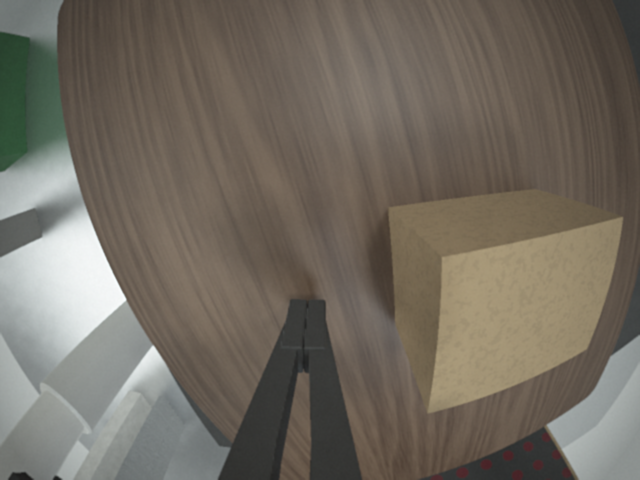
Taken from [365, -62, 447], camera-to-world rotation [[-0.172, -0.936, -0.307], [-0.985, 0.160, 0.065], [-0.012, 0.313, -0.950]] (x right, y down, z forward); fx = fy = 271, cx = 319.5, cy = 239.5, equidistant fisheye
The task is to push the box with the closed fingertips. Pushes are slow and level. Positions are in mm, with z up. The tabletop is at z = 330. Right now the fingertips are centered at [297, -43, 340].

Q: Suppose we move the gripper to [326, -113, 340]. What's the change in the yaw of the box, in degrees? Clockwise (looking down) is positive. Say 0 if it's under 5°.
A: 25
